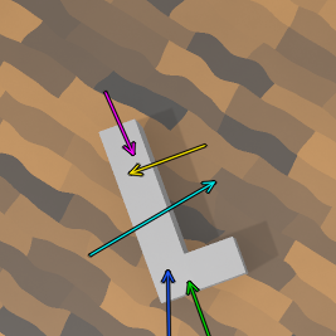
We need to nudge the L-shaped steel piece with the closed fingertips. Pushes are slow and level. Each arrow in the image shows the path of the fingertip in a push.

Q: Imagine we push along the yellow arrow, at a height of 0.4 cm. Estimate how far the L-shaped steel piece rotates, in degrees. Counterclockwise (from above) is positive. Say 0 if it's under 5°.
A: 22
